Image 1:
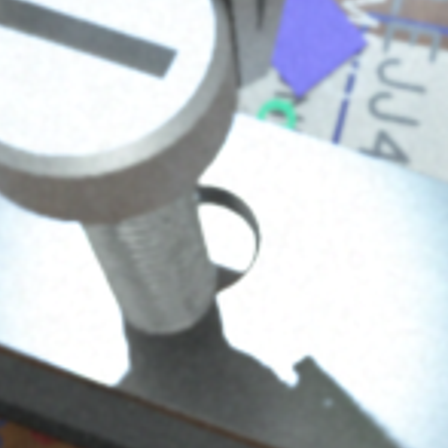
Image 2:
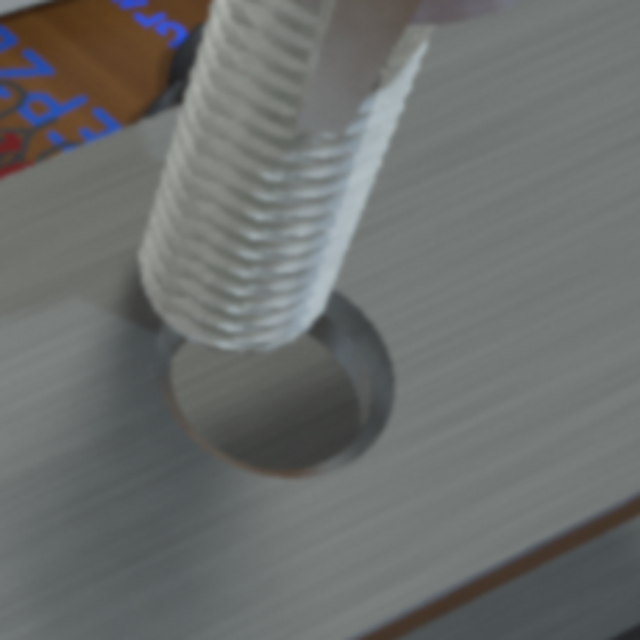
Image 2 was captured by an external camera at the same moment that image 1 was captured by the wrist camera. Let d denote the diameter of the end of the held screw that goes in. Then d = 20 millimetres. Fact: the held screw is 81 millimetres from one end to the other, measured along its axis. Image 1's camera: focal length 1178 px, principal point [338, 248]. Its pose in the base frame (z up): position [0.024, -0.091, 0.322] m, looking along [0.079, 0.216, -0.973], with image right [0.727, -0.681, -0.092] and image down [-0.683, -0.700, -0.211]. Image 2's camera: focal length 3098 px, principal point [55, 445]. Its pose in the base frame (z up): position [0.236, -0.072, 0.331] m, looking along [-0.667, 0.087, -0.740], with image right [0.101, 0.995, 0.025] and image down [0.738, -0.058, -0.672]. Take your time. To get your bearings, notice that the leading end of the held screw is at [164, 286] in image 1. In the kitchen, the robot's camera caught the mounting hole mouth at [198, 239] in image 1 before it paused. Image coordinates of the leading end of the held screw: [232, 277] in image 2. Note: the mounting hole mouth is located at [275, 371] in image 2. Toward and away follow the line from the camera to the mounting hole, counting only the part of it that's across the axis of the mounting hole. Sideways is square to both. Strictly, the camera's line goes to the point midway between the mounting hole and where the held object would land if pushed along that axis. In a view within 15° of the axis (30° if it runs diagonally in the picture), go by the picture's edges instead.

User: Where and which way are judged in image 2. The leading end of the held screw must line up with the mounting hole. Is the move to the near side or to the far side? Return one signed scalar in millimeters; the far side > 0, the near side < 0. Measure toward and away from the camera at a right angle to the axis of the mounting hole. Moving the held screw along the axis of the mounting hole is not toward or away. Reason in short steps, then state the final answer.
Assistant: Image 2: tip at [232, 277], mounting hole at [275, 371]
Image 1: tip at [164, 286], mounting hole at [198, 239]
Let g be the gap along the axis, d the offset away from image 2's camera, and s the offset to the right in image 2
s ≈ -7.6 mm
In image 2 it looks 7.1 mm out along the axis: 0.56 g + 0.83 d + 0.02 s = 7.1
In image 1 it looks -8.3 mm across the axis (right is positive): -1.0 d - 0.04 s = -8.3
Solving: g = 0.2 mm, d = 8.6 mm
So: -8.6

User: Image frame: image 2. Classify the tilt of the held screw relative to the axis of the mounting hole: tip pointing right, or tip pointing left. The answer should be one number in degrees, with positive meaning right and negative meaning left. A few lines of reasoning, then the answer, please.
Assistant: Tip at [232, 277]
30 mm back along its center line: [291, 102]
If it were straight, that would be at [297, 104]
The difference has a component of 6.5 px left
At about 10.62 px/mm, that's 6.5 / 10.62 = 0.6 mm
Its back end leans asin(0.6 / 30) = 1° that way, so its tip points right
So: +1
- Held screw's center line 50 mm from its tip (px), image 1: [120, 156]
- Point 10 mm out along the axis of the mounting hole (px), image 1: [192, 215]
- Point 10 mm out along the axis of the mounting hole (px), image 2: [297, 318]
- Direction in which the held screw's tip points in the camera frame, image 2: [-0.14, 0.50, 0.85]
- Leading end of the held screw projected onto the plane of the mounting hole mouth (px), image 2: [231, 279]
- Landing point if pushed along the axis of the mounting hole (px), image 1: [165, 286]

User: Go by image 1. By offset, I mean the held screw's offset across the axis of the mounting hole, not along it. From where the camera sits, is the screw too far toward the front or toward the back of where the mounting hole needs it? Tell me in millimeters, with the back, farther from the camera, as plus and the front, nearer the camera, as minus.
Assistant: -7.6 mm

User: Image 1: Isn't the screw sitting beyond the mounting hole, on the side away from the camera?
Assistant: No
